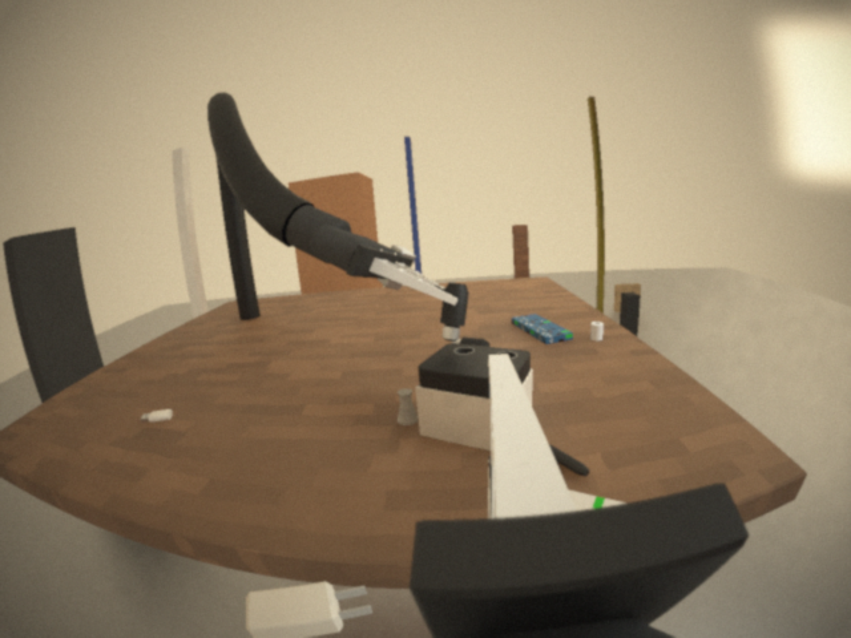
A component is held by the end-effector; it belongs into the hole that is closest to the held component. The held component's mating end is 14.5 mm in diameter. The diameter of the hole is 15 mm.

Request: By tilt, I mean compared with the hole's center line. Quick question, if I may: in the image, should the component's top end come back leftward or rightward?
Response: It should come back 10.8° leftward.
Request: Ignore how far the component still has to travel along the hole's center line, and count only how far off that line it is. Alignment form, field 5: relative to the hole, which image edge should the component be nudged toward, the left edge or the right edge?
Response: Right edge
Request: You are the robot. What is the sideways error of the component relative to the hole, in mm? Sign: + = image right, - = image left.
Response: -11.5 mm
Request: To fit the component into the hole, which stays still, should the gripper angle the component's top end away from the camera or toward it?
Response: Angle the top end 10.5 degrees toward the camera.
